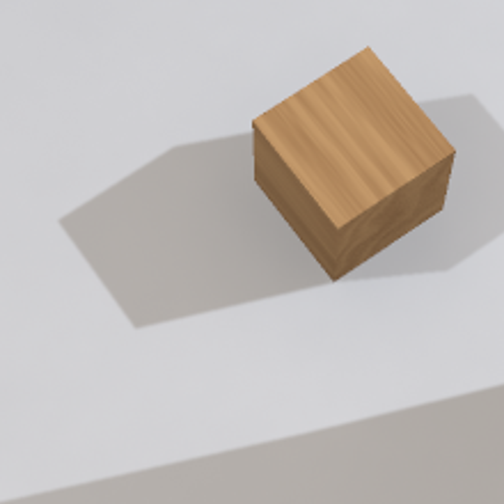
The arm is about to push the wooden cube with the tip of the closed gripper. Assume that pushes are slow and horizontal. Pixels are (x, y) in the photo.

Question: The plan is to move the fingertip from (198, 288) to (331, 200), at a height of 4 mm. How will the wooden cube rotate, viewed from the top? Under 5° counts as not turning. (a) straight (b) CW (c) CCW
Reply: a
